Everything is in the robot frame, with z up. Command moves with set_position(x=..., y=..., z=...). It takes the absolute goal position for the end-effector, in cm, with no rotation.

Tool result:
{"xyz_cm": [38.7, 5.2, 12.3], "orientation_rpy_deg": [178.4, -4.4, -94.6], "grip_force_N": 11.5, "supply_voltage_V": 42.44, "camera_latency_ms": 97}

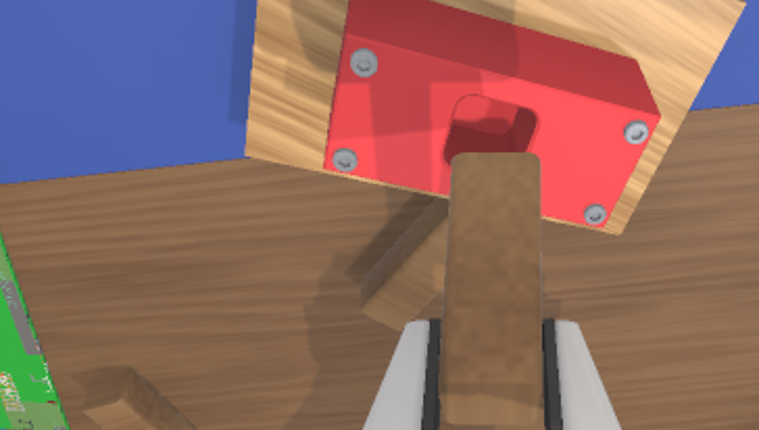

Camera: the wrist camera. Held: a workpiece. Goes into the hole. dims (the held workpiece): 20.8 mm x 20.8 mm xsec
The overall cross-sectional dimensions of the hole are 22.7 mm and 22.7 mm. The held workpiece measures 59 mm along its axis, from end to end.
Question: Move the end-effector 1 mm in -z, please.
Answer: set_position(x=38.7, y=5.2, z=12.2)
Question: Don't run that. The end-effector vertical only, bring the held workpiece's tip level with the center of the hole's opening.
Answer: set_position(x=38.7, y=5.2, z=9.1)
